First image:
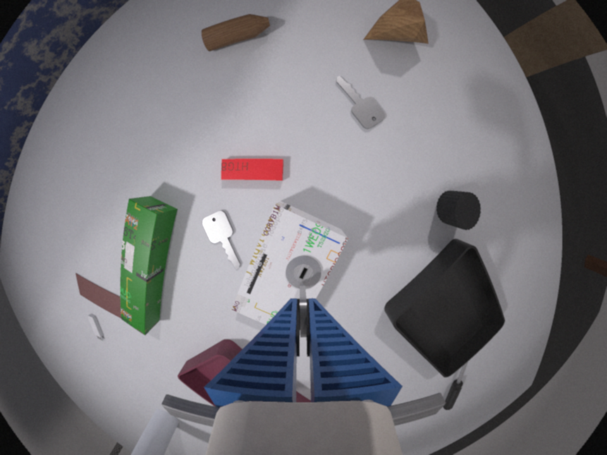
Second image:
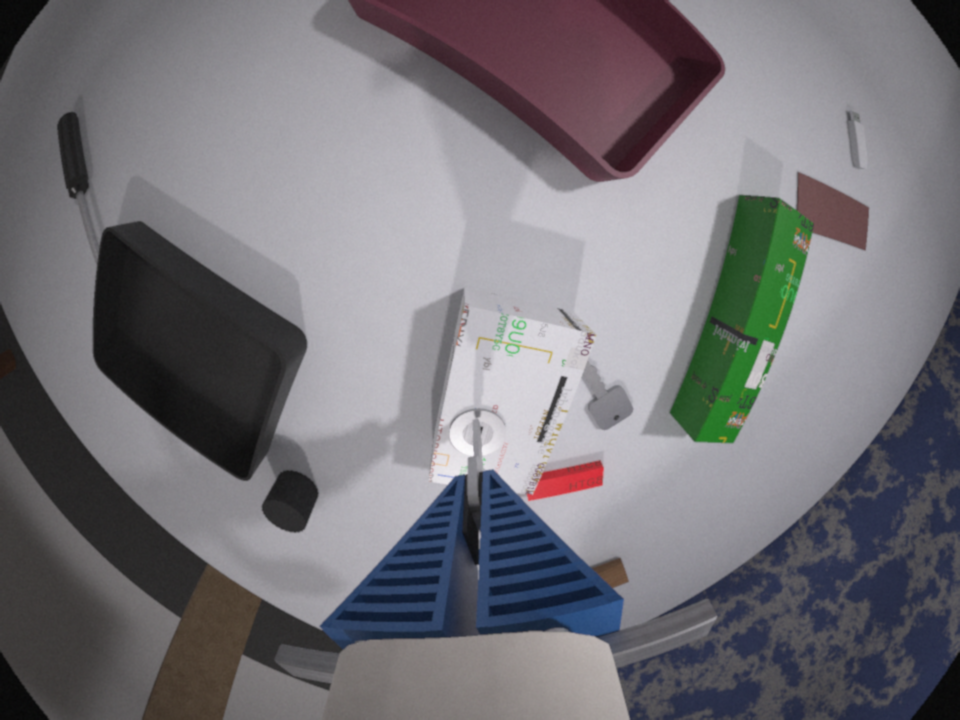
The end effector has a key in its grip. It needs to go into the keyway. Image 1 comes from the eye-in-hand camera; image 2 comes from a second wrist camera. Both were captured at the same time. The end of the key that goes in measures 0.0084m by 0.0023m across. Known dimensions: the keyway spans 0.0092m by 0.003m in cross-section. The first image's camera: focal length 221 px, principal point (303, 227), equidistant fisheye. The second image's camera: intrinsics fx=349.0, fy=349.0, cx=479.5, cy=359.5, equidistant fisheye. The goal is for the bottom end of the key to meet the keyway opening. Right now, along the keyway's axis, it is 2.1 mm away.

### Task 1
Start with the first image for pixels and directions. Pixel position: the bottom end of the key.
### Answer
(301, 284)

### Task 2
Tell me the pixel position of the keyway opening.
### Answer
(303, 273)

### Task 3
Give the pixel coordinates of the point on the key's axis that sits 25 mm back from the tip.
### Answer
(302, 298)

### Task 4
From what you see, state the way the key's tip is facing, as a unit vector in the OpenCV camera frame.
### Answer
[-0.02, -0.10, 0.99]

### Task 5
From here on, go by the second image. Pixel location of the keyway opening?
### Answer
(478, 434)

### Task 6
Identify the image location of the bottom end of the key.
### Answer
(477, 421)

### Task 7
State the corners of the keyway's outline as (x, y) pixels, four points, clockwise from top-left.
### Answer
(476, 425), (483, 426), (479, 442), (472, 441)

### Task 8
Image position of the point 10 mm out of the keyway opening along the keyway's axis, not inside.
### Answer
(478, 447)

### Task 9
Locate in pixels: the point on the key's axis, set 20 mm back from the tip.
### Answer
(478, 453)

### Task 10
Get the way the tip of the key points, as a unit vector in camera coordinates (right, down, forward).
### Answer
[-0.03, -0.49, 0.87]

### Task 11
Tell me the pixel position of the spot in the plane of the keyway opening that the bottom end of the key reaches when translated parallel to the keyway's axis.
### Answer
(476, 419)

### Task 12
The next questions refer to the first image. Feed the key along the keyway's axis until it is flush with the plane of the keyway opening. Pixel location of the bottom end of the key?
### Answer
(301, 283)

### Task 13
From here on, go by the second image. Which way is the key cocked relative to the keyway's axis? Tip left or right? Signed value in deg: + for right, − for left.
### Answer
1

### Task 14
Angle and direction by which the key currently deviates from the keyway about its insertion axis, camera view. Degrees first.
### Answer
25° counterclockwise

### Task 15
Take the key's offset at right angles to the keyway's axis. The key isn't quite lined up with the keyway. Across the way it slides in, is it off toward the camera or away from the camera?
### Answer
toward

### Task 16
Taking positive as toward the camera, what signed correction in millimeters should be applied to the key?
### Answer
-8.3 mm

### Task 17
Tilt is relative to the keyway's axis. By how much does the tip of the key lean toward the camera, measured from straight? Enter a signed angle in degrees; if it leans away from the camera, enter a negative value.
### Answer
5°

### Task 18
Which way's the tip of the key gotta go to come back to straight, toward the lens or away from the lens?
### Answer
Away
